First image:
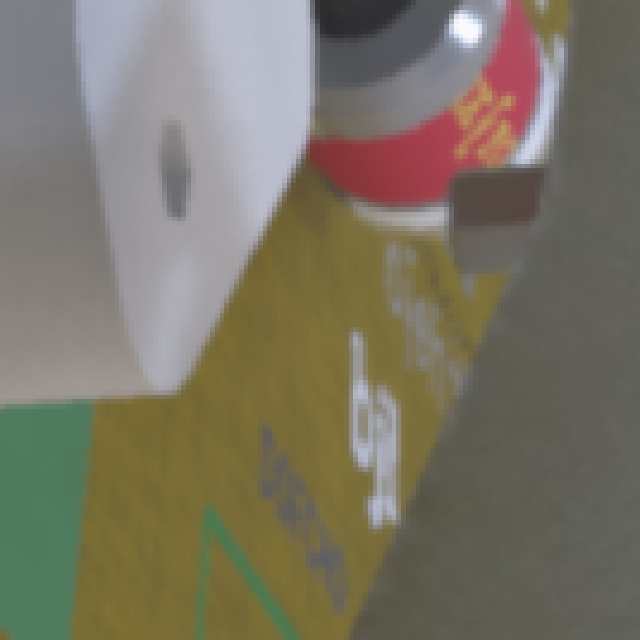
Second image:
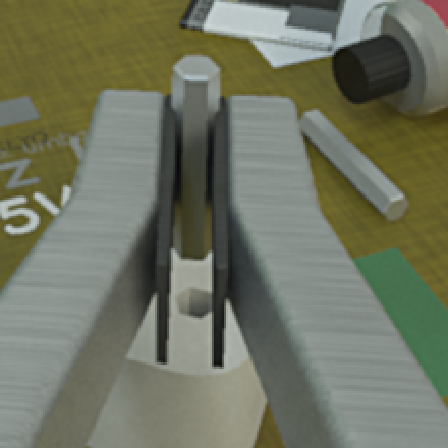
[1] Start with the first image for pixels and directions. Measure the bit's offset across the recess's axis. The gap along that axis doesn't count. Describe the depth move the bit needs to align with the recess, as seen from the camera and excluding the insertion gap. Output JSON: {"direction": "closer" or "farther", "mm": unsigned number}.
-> {"direction": "farther", "mm": 7}
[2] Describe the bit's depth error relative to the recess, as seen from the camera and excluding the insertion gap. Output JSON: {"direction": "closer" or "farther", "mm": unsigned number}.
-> {"direction": "closer", "mm": 7}
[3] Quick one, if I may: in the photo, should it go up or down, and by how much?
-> Up, 5 mm
